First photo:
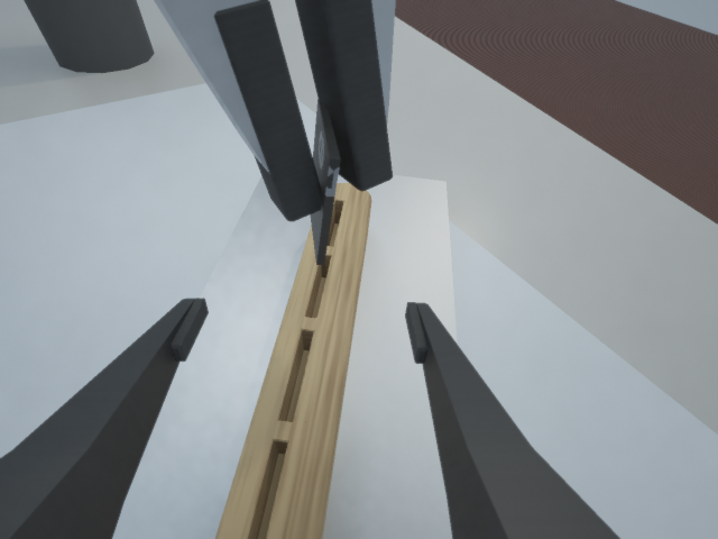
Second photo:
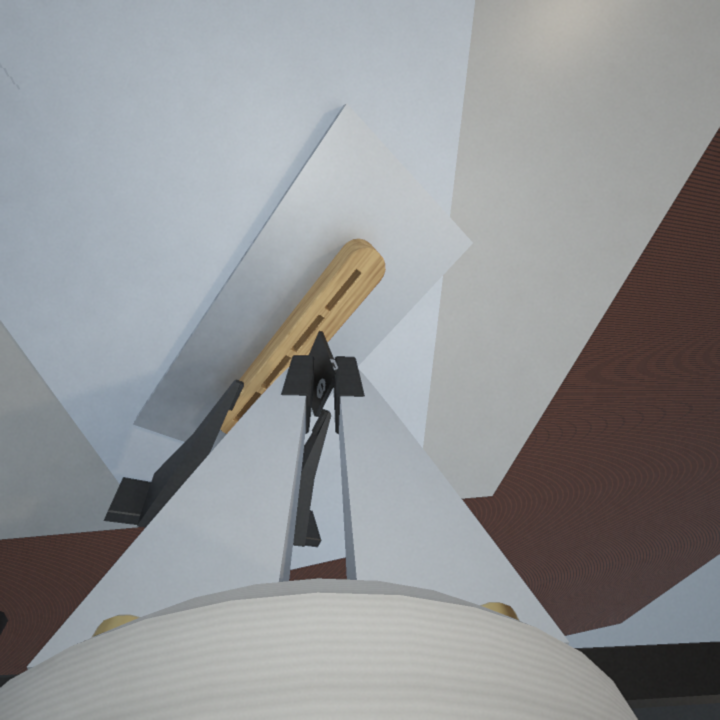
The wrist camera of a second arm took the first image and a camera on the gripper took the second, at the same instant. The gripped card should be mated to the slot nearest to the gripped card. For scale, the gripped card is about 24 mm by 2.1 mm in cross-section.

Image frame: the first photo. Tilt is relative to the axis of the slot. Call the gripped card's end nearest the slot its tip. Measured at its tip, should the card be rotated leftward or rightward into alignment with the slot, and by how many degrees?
Rightward, 6°

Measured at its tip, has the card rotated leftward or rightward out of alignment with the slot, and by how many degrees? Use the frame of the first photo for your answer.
Leftward, 6°

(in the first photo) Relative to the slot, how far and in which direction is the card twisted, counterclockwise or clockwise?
It's twisted 17° counterclockwise.

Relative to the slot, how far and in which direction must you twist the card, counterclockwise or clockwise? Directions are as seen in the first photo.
Twist it 17° clockwise.

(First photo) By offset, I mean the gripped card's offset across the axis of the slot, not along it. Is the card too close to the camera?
No.

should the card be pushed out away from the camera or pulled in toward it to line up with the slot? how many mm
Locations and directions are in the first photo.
pulled in toward the camera, 2.0 mm

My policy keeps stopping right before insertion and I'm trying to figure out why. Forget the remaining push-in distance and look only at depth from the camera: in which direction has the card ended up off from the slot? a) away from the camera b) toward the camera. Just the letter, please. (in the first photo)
a

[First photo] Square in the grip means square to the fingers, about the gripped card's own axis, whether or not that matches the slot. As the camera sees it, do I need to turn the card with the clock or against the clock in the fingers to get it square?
against
